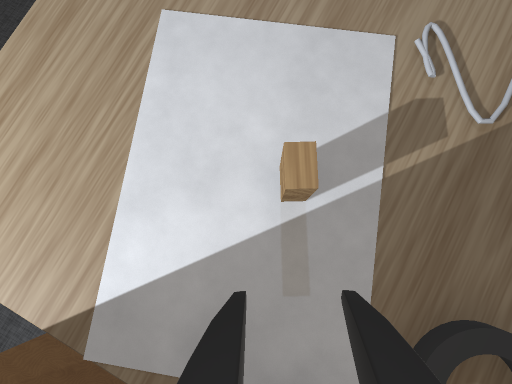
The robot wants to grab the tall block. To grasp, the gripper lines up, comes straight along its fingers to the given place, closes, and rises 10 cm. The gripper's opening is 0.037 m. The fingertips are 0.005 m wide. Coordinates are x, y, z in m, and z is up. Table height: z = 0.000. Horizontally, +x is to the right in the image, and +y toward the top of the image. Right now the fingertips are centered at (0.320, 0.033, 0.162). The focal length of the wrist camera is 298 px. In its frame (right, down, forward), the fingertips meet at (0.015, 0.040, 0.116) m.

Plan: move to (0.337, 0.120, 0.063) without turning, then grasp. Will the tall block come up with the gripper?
Yes

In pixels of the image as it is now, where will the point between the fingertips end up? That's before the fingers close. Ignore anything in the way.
(302, 152)

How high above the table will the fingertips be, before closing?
0.063 m
